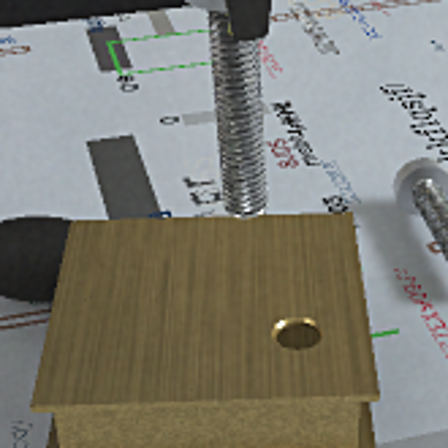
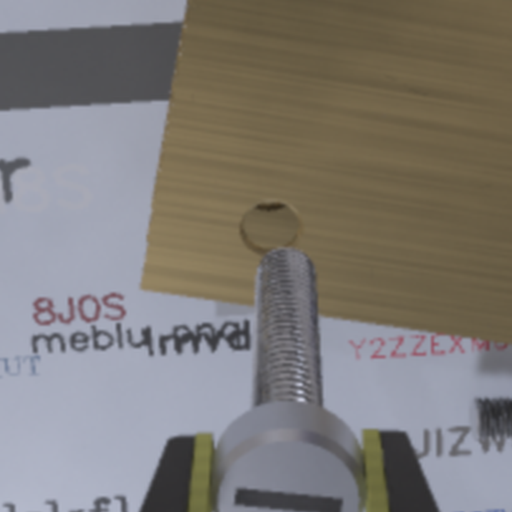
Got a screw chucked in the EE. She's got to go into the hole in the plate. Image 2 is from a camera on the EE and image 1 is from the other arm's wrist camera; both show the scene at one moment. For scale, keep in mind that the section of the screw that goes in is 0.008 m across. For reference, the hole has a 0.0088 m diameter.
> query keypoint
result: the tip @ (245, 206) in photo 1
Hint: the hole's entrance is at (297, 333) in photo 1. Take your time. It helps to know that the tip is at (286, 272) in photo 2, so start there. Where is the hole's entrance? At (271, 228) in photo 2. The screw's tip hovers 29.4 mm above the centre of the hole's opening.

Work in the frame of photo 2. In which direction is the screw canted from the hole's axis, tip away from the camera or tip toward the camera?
Away

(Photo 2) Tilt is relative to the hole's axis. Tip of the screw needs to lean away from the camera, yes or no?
No

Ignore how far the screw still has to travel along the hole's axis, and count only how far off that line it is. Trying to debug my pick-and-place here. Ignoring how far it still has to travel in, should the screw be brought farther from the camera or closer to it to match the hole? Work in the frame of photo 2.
Farther

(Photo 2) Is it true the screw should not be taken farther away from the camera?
No

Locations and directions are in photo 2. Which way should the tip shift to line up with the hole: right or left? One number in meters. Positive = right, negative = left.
-0.002

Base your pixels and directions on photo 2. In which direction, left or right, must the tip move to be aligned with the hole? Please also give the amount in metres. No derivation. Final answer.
Left, 0.002 m

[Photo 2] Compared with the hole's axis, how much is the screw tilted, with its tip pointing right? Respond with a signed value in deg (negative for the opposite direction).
2
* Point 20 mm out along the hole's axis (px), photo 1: (296, 247)
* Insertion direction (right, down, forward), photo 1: [0.01, 0.82, 0.57]
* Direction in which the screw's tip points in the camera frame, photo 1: [0.03, 0.80, 0.60]
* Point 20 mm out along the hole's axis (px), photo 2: (276, 295)
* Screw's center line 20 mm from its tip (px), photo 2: (286, 354)
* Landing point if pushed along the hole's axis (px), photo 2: (278, 176)
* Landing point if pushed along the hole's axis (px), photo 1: (251, 336)
